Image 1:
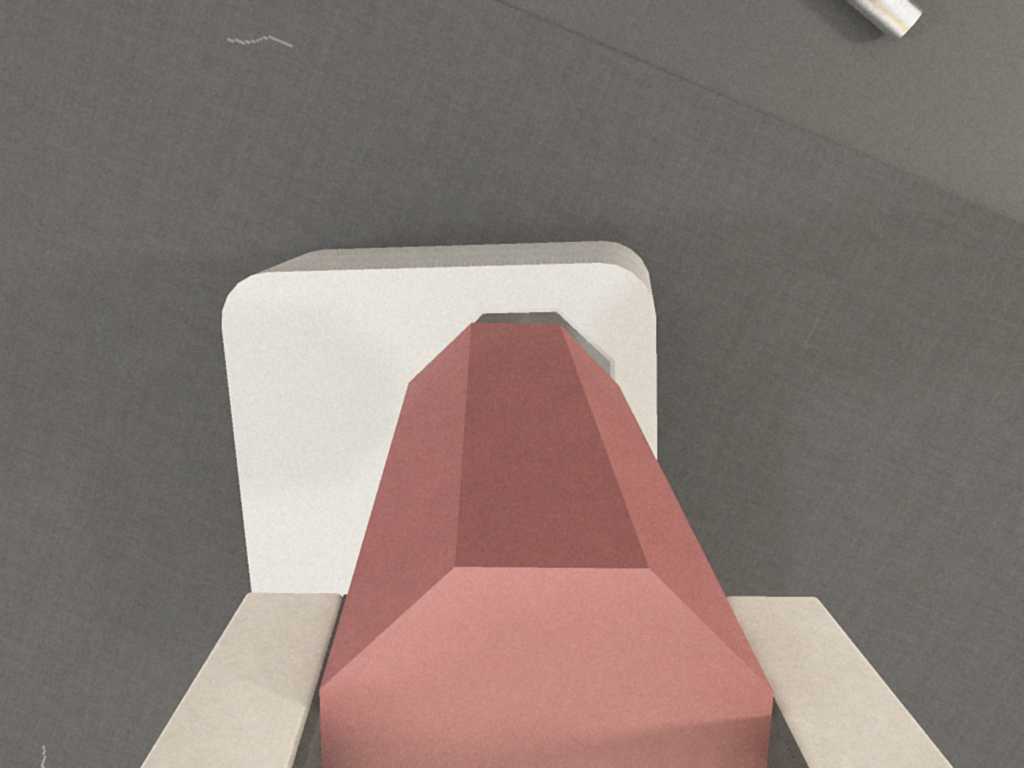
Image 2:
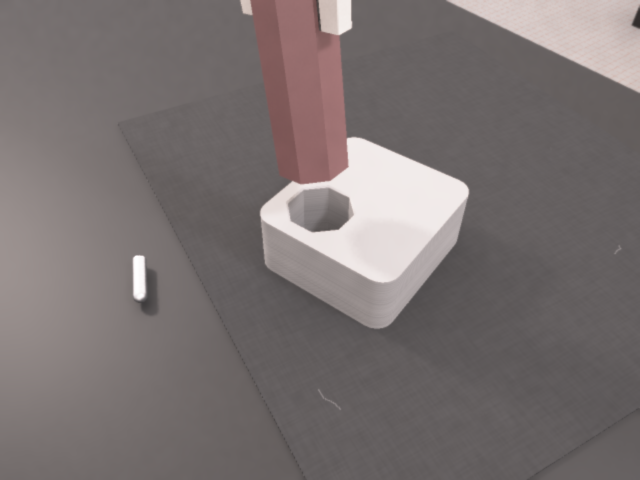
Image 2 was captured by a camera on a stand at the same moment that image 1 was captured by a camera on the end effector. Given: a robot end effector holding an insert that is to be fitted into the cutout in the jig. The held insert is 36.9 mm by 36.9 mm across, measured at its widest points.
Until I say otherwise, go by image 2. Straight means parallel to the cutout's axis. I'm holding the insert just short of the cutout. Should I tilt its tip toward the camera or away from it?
Away from the camera.
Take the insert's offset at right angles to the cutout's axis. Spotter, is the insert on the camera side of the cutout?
Yes
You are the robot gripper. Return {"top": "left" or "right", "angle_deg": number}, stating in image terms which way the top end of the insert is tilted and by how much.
{"top": "left", "angle_deg": 6}
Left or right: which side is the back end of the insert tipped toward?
Left
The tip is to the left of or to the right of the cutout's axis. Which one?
Left
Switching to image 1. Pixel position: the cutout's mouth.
(522, 399)
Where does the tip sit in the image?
(513, 425)
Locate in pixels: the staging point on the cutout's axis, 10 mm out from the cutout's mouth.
(517, 412)
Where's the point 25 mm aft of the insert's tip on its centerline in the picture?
(517, 473)
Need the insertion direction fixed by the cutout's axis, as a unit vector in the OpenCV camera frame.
[0.11, -0.24, 0.96]
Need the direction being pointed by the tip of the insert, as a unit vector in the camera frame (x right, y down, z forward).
[-0.03, -0.25, 0.97]
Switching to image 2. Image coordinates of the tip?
(313, 163)
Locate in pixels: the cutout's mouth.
(320, 207)
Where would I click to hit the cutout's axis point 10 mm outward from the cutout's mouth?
(320, 194)
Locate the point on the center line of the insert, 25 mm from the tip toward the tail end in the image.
(308, 122)
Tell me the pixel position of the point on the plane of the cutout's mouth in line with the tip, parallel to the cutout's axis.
(313, 210)
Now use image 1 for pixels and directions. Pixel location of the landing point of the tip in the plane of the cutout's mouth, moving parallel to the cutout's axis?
(530, 378)
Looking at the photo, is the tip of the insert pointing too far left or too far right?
It's pointing too far left.
